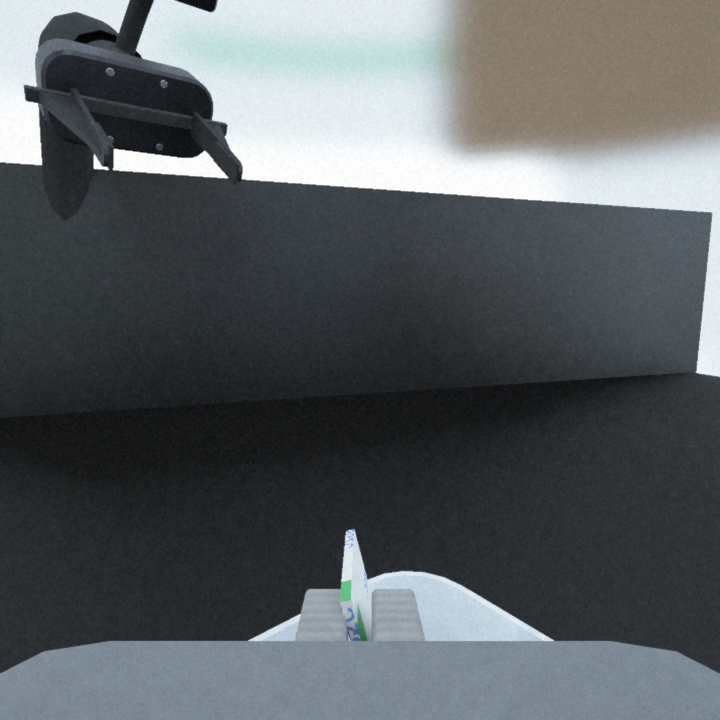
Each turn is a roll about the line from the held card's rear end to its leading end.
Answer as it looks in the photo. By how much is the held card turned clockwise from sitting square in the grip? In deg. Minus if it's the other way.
-14.5
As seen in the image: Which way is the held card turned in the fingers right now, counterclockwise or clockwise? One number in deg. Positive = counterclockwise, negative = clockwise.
14.5
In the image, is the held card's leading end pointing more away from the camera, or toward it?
away
